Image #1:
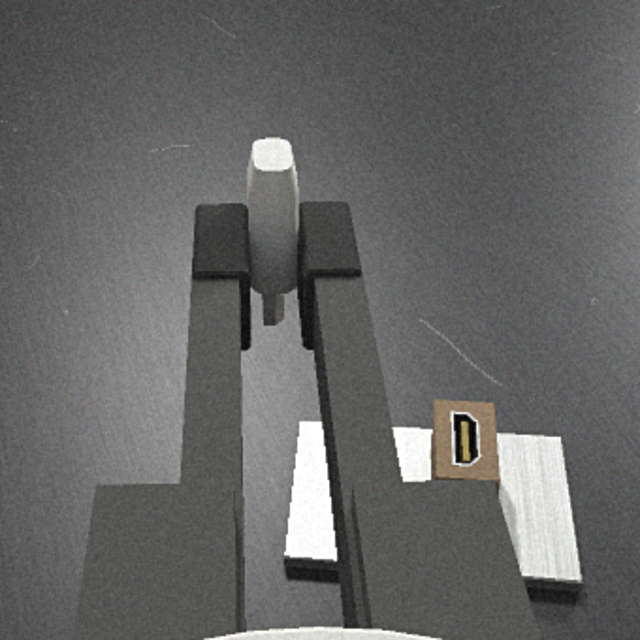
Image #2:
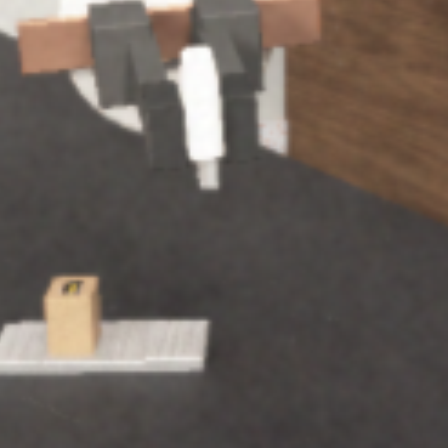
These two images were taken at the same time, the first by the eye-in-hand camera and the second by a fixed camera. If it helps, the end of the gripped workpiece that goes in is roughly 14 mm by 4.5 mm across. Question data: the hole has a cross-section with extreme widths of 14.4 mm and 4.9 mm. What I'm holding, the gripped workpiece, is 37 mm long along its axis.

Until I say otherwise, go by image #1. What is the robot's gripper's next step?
Tilt the gripped workpiece's rear end 2 degrees left and 6 degrees to the near side, pivoting on its leading end. Turn it 9 degrees clockwise, as seen from its rear end. Shift the gripped workpiece 42 mm right and 7 mm to the near side. Then guide it straight in.
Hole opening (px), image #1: (465, 438)
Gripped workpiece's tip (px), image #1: (272, 306)
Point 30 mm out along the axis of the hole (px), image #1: (474, 341)
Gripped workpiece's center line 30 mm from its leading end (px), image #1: (272, 185)
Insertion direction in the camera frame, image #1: [0.09, 0.79, 0.60]
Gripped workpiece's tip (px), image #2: (207, 180)
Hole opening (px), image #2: (71, 287)
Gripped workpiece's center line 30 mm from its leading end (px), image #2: (199, 79)
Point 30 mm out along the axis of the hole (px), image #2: (65, 188)
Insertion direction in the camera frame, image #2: [0.03, 0.92, 0.39]
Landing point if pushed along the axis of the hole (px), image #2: (211, 289)
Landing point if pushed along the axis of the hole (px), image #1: (280, 409)

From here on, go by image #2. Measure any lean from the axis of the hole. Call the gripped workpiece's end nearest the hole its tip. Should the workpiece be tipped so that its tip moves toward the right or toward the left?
Its tip should move toward the left.

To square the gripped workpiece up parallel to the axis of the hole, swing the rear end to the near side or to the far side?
Far side
